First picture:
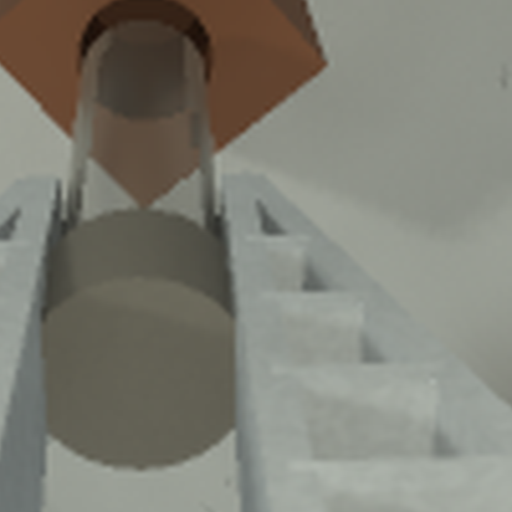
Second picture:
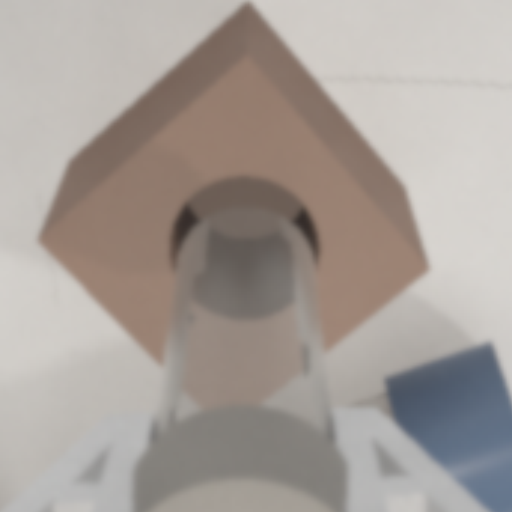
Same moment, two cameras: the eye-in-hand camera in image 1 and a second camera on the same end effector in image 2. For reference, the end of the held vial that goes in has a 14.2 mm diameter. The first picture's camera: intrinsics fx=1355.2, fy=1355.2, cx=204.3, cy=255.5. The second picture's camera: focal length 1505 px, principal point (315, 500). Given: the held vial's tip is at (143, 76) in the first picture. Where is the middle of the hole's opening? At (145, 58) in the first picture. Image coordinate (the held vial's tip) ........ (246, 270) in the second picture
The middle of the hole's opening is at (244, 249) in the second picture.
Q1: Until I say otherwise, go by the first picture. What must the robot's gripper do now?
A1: It's lined up and straight, so slide it straight in.
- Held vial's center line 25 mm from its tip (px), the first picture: (142, 166)
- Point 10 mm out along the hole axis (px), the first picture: (145, 89)
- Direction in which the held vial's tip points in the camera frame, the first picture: [-0.03, -0.47, 0.88]
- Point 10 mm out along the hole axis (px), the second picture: (244, 282)
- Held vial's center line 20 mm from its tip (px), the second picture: (245, 345)
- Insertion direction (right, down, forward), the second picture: [-0.04, -0.47, 0.88]
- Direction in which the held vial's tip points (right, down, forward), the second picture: [-0.04, -0.47, 0.88]
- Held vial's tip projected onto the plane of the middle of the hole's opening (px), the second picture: (246, 250)
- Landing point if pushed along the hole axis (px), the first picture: (143, 57)
